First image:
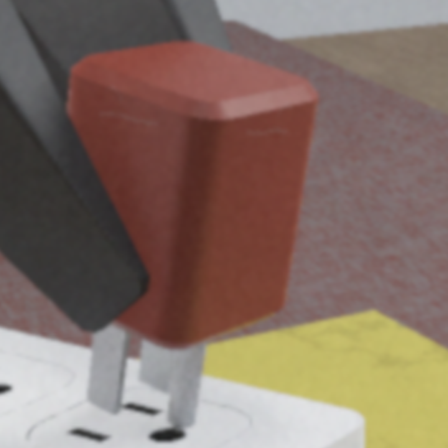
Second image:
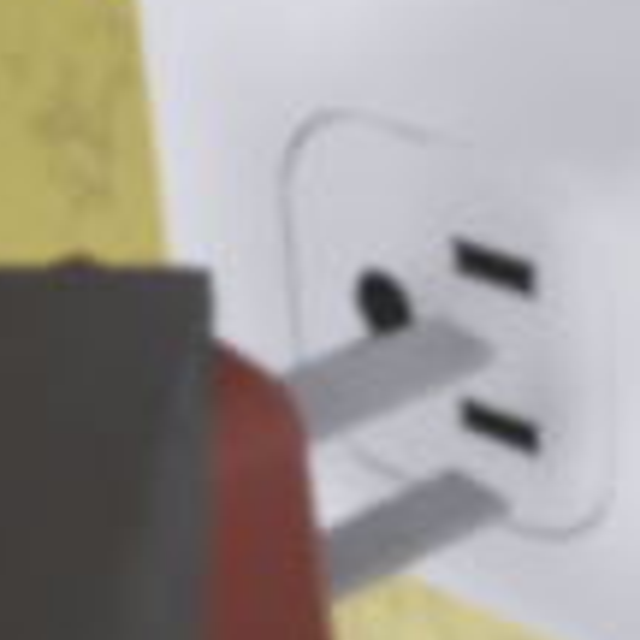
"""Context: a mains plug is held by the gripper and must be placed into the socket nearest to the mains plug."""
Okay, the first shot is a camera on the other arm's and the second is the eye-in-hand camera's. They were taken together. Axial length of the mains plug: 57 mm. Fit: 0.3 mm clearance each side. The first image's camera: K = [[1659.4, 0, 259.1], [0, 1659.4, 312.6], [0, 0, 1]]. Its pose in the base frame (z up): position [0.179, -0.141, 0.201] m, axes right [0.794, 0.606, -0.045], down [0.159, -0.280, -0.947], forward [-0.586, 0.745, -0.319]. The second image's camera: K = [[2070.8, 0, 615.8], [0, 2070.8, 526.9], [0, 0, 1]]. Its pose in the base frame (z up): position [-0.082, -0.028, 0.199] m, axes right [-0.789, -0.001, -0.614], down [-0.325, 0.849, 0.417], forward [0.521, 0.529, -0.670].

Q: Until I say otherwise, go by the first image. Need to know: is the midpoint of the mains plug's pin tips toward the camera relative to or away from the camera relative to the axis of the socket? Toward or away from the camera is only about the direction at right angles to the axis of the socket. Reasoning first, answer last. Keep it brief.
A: The first image: tip at (152, 409), socket at (139, 427)
The second image: tip at (435, 388), socket at (442, 329)
Let g be the gap along the axis, d the offset away from the first image's camera, and s the offset to the right in the first image
s ≈ 2.4 mm
In the first image it looks 2.8 mm out along the axis: 0.93 g + 0.38 d = 2.8
In the second image it looks 3.6 mm across the axis (down is positive): 0.99 d + 0.12 s = 3.6
Solving: g = 1.6 mm, d = 3.3 mm
Answer: away
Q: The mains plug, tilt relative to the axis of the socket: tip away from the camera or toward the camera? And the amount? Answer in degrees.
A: away, 5°
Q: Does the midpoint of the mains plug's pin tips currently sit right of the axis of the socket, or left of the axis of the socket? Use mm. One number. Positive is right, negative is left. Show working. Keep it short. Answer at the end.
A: Tip at (152, 409), socket at (139, 427)
Gap along the axis ≈ 1.7 mm
Pushed straight in, it lands at (153, 419)
Its miss has a component of 14.8 px right
Scale that way ≈ 6.23 px/mm
Offset = 14.8 / 6.23 = 2.4 mm
Answer: +2.4
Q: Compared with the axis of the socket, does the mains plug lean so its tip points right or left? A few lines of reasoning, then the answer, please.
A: Tip at (152, 409)
50 mm back along its center line: (192, 112)
If it were straight, that would be at (131, 104)
The difference has a component of 59.9 px right
At about 6.62 px/mm, that's 59.9 / 6.62 = 9.0 mm
Its back end leans asin(9.0 / 50) = 10° that way, so its tip points left
Answer: left
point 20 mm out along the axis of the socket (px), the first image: (130, 309)
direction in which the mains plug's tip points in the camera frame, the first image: [-0.14, 0.91, 0.38]
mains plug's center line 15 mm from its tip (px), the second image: (262, 466)
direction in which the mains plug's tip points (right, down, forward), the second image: [0.75, -0.40, 0.53]
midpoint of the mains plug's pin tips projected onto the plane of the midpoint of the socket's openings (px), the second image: (450, 380)
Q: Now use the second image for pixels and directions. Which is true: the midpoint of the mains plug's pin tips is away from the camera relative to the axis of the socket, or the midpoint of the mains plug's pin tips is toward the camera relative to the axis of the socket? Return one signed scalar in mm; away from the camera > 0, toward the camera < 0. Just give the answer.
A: +2.0
